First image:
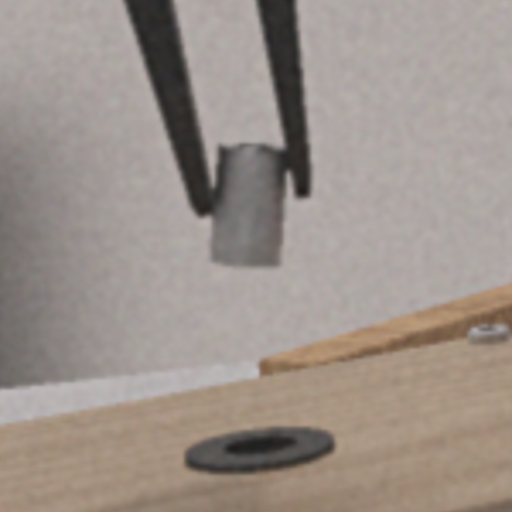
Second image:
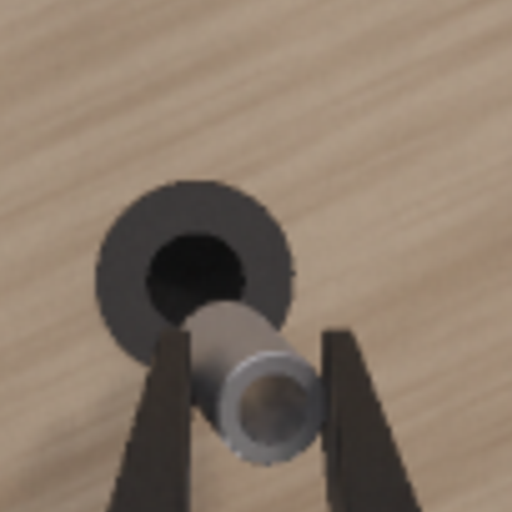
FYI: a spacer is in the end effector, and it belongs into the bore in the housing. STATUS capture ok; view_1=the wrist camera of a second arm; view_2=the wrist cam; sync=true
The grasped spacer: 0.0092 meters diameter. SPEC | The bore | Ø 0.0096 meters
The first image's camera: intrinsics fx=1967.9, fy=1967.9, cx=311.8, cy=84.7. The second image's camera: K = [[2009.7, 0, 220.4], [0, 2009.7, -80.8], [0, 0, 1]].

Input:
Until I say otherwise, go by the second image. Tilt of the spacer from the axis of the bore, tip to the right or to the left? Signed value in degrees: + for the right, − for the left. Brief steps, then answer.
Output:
Tip at (223, 354)
10 mm back along its center line: (255, 390)
If it were straight, that would be at (234, 390)
The difference has a component of 20.6 px to the right
At about 12.45 px/mm, that's 20.6 / 12.45 = 1.7 mm
Its rear end leans asin(1.7 / 10) = 10° that way, so its tip points to the left
Answer: -10
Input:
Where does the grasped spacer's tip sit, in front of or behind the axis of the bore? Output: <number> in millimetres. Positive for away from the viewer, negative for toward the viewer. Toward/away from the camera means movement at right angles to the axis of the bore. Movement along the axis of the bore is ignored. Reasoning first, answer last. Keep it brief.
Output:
The second image: tip at (223, 354), bore at (195, 281)
The first image: tip at (245, 262), bore at (259, 445)
Let g be the gap along the axis, d the offset away from the second image's camera, and s the offset to the right in the second image
s ≈ 0.5 mm
In the second image it looks 6.6 mm out along the axis: 0.26 g + 0.97 d = 6.6
In the first image it looks 22.9 mm out along the axis: 0.97 g - 0.22 d + 0.05 s = 22.9
Solving: g = 23.7 mm, d = 0.5 mm
Answer: +0.5
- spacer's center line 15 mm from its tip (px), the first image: (253, 145)
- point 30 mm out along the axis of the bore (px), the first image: (235, 213)
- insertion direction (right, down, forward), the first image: [0.10, 0.99, 0.05]
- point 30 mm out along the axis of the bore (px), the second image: (222, 373)
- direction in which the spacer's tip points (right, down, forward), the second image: [-0.26, -0.08, 0.96]
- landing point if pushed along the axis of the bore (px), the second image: (202, 284)
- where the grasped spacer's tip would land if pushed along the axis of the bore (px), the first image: (264, 445)
